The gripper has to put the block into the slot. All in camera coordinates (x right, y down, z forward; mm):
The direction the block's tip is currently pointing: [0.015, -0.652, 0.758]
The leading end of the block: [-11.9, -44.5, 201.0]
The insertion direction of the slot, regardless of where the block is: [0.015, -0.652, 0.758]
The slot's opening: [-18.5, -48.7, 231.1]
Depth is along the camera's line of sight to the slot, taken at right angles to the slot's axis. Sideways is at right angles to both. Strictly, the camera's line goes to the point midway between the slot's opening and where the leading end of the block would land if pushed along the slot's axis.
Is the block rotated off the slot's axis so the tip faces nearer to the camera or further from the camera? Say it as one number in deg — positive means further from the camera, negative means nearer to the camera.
0.0

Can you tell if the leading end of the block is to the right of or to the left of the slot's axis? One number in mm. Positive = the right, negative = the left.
4.0

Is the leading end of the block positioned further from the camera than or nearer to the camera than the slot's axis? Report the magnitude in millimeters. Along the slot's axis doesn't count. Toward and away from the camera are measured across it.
17.4 mm nearer
